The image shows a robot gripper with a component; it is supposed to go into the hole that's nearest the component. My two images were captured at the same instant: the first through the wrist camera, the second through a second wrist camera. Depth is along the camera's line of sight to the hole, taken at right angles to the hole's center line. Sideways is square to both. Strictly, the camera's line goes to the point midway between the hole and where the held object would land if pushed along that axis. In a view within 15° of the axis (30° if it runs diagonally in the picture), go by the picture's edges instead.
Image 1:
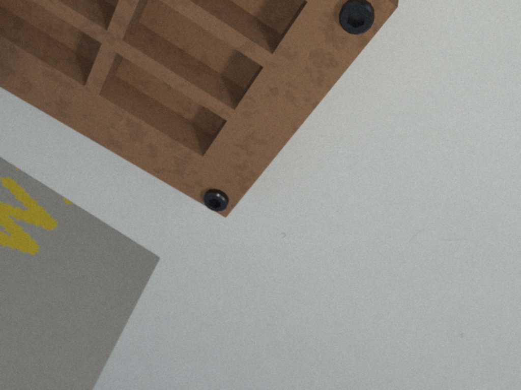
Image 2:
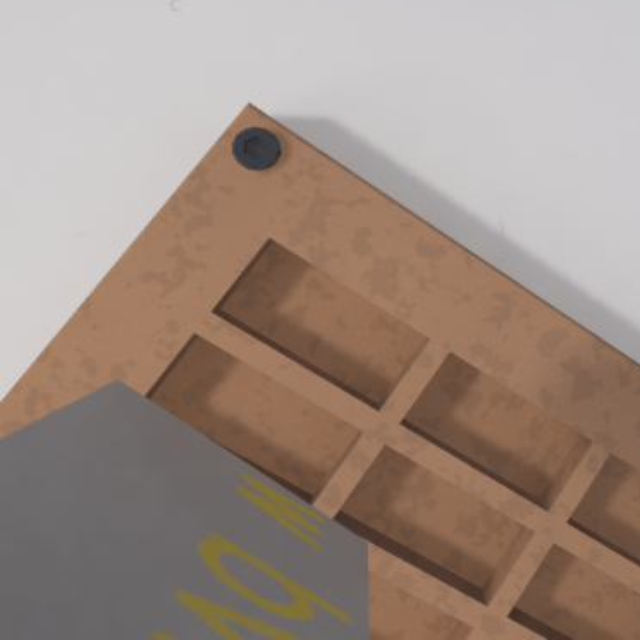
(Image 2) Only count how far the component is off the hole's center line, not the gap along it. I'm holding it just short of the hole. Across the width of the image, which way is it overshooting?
To the right.
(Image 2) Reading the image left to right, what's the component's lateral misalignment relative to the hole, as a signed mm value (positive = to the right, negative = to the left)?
+1.4 mm
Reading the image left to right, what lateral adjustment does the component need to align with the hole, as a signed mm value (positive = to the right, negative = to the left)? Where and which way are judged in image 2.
-1.4 mm
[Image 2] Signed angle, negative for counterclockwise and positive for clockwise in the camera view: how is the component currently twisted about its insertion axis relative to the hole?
4°
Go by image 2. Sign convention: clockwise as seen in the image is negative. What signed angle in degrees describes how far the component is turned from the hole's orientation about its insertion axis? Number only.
-4
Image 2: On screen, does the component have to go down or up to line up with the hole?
Up
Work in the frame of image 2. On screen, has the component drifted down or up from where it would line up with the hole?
Down
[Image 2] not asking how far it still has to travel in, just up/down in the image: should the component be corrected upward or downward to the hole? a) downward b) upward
b
